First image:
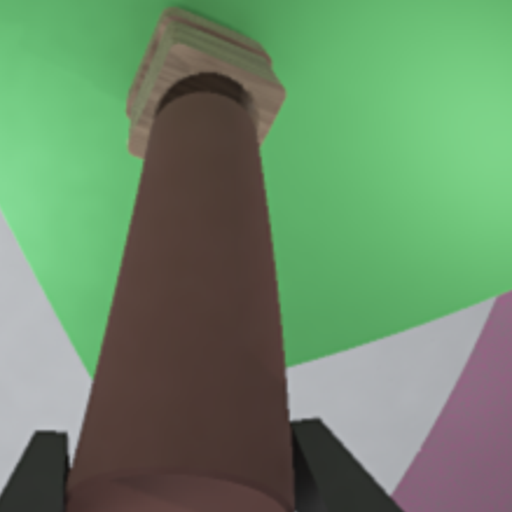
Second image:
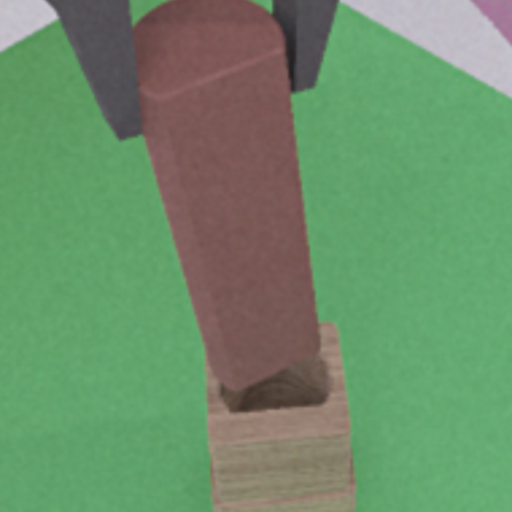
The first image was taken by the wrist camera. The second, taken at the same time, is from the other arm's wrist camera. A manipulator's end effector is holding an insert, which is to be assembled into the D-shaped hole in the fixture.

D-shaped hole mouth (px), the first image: (206, 121)
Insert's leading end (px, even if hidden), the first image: (203, 142)
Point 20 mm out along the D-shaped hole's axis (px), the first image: (212, 147)
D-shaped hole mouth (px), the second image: (275, 380)
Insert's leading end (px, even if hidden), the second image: (264, 348)
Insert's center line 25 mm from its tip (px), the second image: (254, 300)
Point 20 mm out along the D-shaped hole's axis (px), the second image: (272, 341)
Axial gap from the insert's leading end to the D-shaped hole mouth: 17.7 mm
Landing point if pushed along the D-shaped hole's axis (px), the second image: (267, 383)
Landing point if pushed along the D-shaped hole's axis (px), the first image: (199, 120)

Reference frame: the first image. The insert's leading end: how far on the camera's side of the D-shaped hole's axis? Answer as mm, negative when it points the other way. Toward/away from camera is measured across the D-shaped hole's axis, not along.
1.0

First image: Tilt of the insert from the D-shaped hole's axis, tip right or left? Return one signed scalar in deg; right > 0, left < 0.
6

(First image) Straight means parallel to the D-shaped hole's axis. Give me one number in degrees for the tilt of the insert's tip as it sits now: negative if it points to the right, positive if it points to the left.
-6°

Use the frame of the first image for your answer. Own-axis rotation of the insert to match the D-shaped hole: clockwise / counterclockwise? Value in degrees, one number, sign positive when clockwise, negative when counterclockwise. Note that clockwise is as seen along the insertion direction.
22

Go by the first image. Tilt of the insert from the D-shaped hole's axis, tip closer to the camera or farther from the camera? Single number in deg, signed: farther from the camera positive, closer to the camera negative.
-2
